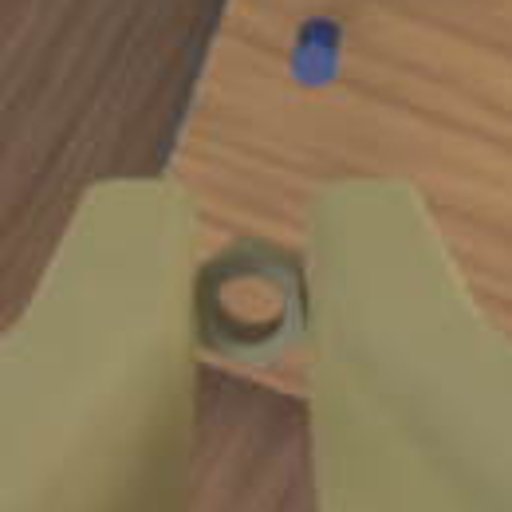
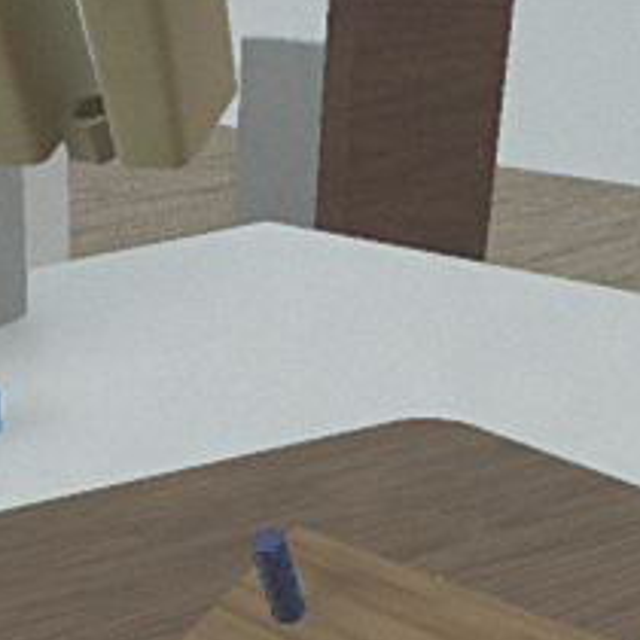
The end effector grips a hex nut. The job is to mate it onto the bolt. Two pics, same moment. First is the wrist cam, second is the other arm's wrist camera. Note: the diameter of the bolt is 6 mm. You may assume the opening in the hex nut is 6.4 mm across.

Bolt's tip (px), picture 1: [313, 65]
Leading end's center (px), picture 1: [253, 290]
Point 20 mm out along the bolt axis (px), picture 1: [305, 104]
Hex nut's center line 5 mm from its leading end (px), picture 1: [247, 310]
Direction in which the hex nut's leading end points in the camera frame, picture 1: [0.11, -0.25, 0.96]
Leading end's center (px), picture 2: [110, 143]
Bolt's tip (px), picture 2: [265, 538]
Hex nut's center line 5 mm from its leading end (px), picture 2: [97, 107]
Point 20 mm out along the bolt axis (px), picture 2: [235, 441]
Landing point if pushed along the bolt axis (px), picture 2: [246, 554]
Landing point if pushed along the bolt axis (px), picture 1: [297, 94]
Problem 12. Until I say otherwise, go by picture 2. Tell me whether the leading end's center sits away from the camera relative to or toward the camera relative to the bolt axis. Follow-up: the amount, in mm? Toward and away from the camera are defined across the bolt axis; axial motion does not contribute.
Toward, 2.2 mm
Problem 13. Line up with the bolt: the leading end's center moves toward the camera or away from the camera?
Away
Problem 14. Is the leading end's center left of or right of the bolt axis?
Left
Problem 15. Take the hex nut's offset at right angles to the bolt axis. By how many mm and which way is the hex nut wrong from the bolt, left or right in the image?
3.8 mm left
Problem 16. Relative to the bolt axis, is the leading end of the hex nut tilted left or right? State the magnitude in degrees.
Right, 1.3 deg
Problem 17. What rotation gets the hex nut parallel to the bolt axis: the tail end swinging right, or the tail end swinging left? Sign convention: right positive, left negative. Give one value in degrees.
1.3
